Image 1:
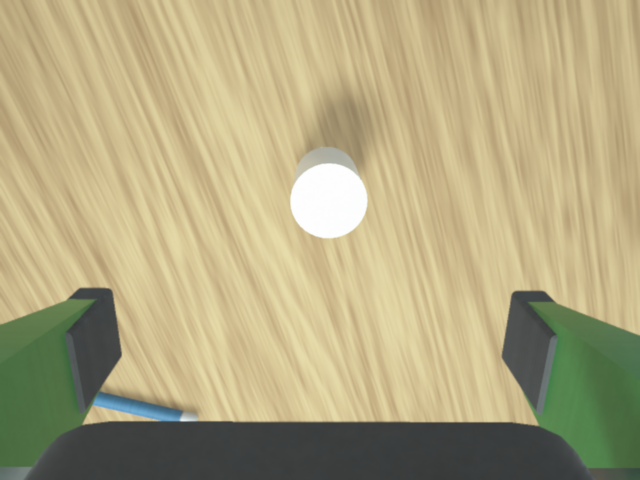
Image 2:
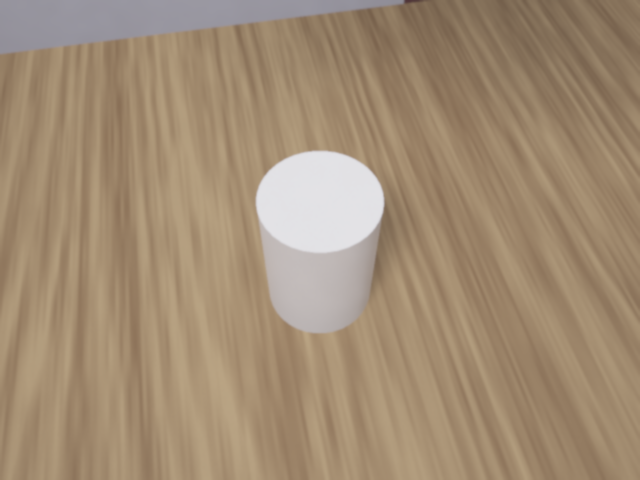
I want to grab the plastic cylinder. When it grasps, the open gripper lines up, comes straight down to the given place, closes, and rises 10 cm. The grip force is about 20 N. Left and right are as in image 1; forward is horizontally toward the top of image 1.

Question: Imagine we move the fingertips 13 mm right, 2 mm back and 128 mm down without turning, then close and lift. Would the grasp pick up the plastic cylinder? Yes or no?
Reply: Yes
